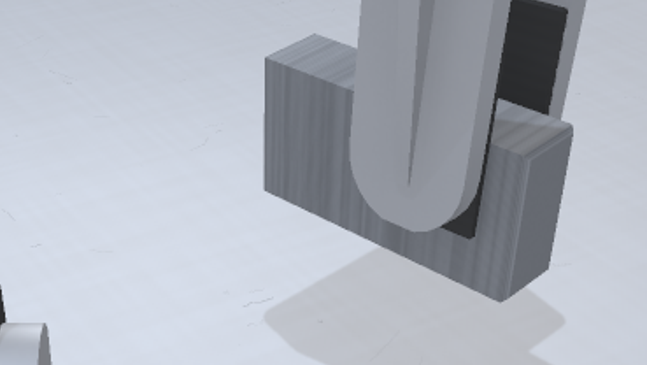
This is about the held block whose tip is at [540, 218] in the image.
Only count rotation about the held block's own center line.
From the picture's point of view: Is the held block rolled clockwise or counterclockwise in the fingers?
counterclockwise
